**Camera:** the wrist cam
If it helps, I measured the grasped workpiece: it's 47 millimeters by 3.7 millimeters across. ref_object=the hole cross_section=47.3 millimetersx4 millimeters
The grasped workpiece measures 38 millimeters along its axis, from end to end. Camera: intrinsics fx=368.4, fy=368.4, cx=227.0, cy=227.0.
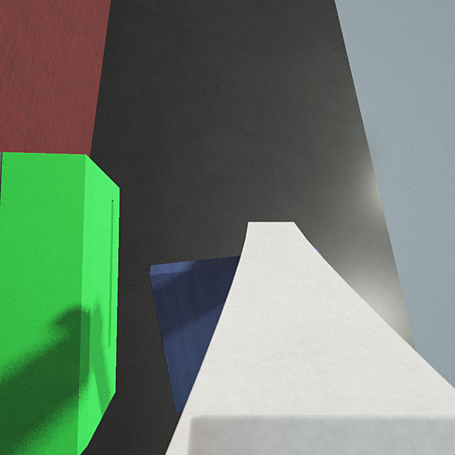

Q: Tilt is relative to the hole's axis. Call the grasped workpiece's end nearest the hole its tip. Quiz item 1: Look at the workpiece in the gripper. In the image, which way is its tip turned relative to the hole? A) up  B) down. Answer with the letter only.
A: B
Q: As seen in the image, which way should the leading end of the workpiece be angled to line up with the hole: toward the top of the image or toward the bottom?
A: top
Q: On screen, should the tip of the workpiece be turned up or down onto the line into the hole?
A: up
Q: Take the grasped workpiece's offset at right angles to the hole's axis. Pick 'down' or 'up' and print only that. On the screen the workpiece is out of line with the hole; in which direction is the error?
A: down
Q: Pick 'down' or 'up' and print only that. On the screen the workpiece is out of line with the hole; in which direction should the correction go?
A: up
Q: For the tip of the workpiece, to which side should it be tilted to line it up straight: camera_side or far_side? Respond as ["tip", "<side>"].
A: ["tip", "camera_side"]
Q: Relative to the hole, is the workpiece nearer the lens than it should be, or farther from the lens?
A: Nearer
